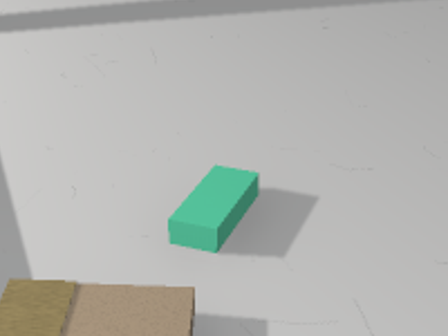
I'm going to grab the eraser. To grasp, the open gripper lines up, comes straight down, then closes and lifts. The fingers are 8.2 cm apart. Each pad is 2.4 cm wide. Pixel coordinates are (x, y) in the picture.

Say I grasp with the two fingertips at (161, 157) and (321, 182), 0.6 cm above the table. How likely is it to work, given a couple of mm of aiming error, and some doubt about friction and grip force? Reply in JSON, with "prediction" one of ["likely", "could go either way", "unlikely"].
{"prediction": "could go either way"}
